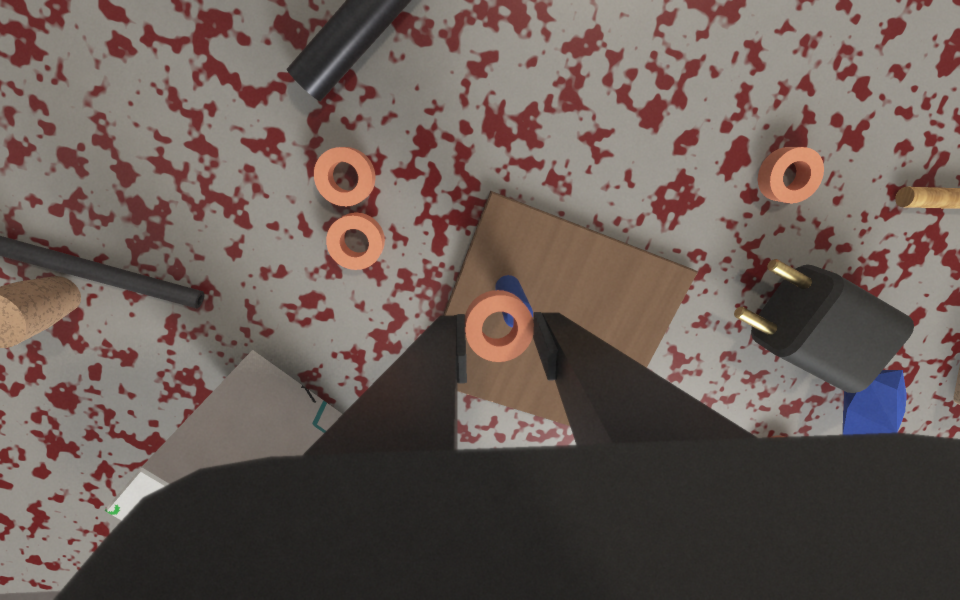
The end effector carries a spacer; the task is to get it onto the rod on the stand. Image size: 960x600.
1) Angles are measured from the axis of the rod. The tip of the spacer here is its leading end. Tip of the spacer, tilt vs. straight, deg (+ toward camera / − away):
-5°
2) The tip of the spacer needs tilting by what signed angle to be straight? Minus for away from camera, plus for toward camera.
+5°
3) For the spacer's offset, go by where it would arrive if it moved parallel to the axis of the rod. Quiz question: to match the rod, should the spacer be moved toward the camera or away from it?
Away from it
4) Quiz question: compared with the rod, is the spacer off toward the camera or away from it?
Toward it
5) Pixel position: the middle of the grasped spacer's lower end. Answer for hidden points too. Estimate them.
[496, 322]
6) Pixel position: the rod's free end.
[518, 315]
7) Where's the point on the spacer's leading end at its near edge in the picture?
[486, 291]
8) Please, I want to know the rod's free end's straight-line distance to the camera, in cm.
14.0 cm
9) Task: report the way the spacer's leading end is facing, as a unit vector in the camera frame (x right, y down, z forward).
[-0.09, -0.21, 0.97]
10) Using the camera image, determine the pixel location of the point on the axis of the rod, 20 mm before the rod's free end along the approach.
[529, 343]
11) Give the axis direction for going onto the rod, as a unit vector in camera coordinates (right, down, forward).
[-0.06, -0.32, 0.95]
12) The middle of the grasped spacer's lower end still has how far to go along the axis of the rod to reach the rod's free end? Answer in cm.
0.75 cm
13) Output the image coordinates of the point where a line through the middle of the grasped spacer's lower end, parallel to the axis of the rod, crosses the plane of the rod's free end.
[494, 312]
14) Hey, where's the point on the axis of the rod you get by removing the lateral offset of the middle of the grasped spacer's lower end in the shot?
[522, 325]
